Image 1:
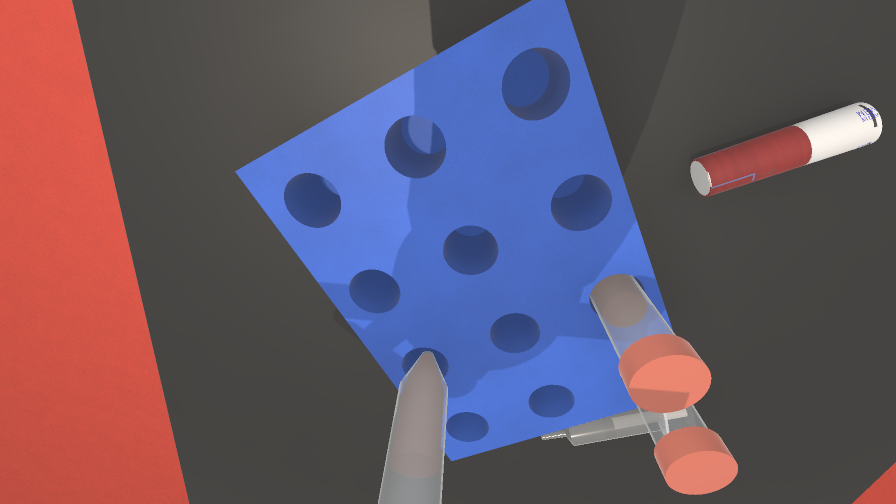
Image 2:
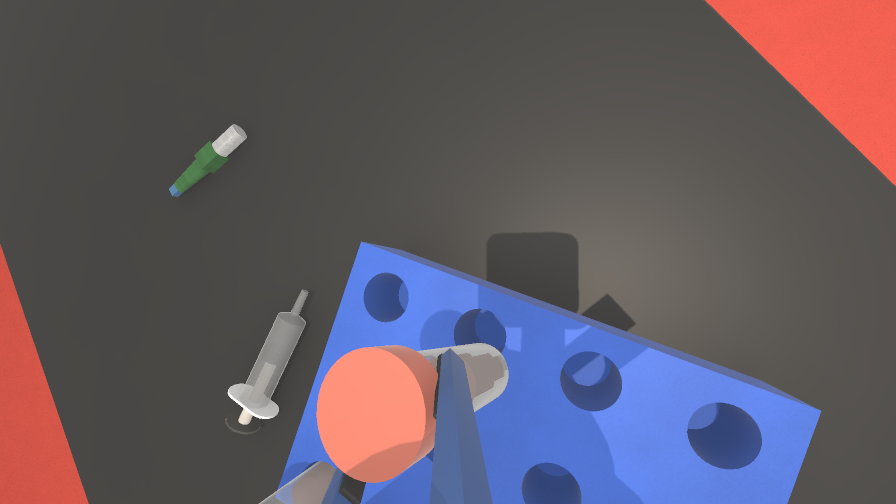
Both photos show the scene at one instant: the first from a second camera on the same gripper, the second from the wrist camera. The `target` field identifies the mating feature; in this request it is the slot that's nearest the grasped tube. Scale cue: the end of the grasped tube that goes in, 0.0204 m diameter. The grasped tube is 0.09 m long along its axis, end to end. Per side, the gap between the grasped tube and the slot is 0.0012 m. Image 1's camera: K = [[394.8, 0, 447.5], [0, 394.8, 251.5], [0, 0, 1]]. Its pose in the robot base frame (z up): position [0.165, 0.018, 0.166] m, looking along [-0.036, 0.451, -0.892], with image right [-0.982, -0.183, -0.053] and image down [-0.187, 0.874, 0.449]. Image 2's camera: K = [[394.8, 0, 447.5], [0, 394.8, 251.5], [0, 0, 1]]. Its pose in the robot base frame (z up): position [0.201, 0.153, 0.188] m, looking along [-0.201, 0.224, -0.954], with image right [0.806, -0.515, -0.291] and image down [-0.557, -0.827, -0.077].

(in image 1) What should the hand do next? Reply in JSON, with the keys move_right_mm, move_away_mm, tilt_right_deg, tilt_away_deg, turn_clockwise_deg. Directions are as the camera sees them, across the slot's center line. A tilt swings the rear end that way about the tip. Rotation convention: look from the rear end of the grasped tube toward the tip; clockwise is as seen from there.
{"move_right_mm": -0.4, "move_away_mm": 13.6, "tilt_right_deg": -1, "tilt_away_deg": -7, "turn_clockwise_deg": 0}
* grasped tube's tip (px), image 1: (427, 354)
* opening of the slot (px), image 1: (425, 365)
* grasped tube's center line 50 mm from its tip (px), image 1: (414, 465)
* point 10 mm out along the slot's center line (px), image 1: (423, 381)
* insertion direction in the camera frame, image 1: [0.05, -0.45, 0.89]
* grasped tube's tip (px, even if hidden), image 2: (494, 367)
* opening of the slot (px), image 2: (479, 335)
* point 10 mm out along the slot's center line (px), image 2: (474, 338)
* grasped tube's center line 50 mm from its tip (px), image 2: (447, 384)
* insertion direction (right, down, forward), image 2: [0.29, 0.08, 0.95]
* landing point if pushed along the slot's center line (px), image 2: (497, 363)
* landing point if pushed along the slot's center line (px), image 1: (429, 344)
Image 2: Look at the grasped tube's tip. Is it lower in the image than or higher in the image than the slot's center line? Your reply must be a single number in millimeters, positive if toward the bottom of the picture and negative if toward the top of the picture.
+11.3
